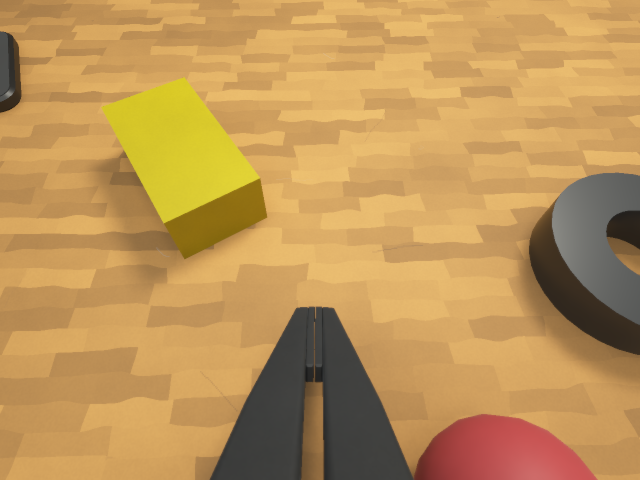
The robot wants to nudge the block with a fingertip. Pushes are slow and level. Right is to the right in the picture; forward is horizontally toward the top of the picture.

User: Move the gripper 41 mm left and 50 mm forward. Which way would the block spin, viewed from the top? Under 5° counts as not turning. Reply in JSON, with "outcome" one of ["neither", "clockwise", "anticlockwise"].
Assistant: {"outcome": "neither"}

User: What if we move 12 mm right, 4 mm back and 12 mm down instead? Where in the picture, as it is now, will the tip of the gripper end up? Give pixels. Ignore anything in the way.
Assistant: [348, 337]

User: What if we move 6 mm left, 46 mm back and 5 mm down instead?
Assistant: [294, 468]
